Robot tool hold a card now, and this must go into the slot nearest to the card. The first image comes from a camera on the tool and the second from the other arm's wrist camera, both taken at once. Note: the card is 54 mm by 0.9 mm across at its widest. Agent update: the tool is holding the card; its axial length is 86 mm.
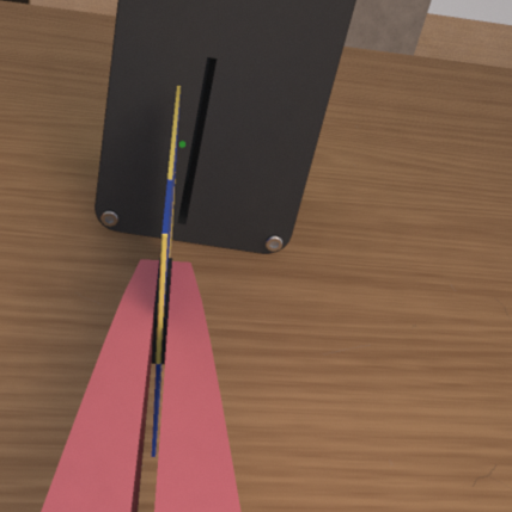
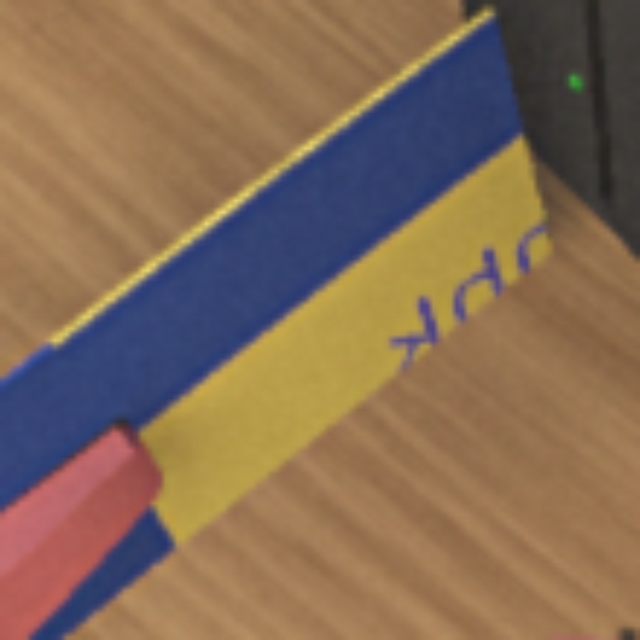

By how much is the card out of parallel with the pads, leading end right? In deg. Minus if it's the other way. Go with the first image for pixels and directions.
0
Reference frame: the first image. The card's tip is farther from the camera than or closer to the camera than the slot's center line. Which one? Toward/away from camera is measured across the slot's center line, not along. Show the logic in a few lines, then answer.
The first image: leading end at [174, 172], slot at [195, 146]
The second image: leading end at [523, 137], slot at [599, 104]
Let g be the gap along the axis, d the offset away from the first image's camera, and s the offset to the right in the first image
s ≈ -6.3 mm
In the first image it looks 7.9 mm out along the axis: 0.38 g + 0.93 d + 0.04 s = 7.9
In the second image it looks 10.0 mm out along the axis: 0.96 g + 0.25 d - 0.15 s = 10.0
Solving: g = 8.0 mm, d = 5.5 mm
Final answer: Farther
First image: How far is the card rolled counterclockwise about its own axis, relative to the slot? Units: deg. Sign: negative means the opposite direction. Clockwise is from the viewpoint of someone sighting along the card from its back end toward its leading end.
6
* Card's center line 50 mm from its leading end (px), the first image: [166, 258]
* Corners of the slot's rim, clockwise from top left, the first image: [207, 56], [217, 58], [186, 224], [177, 223]
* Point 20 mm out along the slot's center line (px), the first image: [195, 172]
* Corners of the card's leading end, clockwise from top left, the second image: [492, 14], [497, 18], [551, 245], [547, 241]
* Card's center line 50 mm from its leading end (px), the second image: [206, 383]
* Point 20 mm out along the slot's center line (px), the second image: [473, 201]
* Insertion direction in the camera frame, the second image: [0.75, -0.62, 0.25]
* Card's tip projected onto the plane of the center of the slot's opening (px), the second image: [573, 100]
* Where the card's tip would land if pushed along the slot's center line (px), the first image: [175, 161]
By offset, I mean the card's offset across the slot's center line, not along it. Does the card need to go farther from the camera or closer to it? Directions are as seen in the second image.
Closer to the camera, by 8.0 mm.
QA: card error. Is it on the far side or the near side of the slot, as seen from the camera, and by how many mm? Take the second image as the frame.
Far side, 8.0 mm
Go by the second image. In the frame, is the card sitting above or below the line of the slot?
Above
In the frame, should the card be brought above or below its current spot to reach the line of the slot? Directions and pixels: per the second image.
Below
